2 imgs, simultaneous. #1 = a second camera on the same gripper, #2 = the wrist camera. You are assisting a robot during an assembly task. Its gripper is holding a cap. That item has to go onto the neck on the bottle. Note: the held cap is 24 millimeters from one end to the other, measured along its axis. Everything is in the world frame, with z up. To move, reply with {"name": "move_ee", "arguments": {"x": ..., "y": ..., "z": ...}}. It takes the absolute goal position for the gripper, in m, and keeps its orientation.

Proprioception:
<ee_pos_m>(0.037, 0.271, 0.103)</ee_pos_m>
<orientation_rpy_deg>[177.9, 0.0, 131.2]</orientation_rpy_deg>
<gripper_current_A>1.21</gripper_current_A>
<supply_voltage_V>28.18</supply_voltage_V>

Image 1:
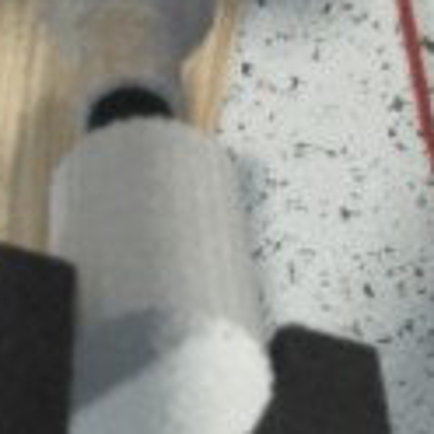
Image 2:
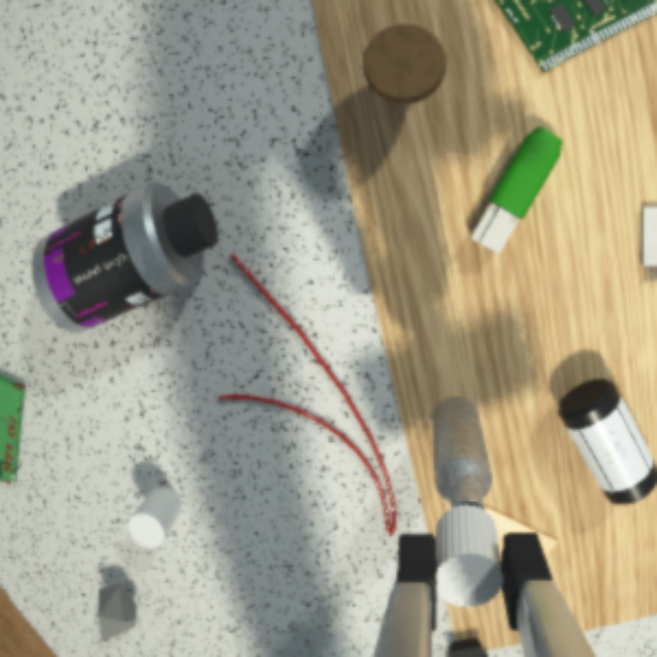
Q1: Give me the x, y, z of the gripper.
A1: (0.037, 0.271, 0.103)
